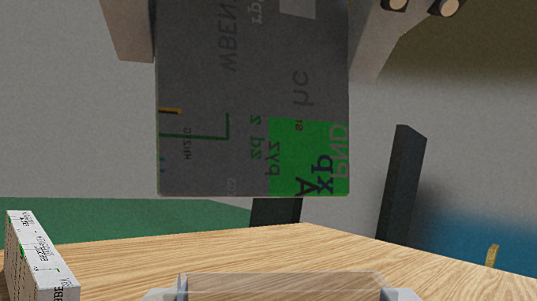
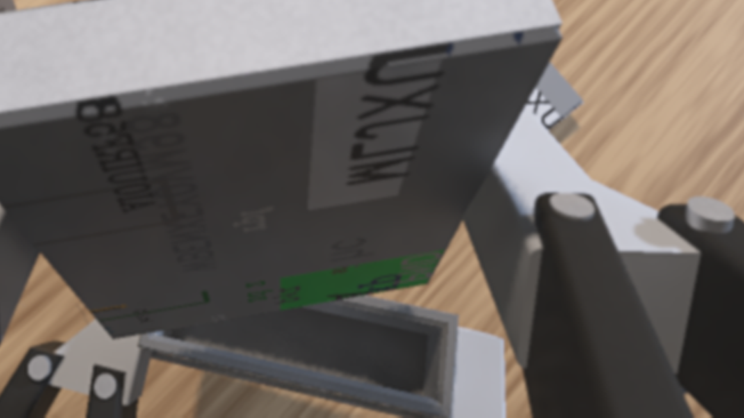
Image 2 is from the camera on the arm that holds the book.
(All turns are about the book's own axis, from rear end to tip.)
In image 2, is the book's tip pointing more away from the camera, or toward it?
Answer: away
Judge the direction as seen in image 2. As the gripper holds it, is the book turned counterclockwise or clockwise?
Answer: counterclockwise
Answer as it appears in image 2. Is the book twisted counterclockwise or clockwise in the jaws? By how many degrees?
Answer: counterclockwise, 11°
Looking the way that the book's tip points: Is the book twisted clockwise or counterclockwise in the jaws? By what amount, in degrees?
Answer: counterclockwise, 11°
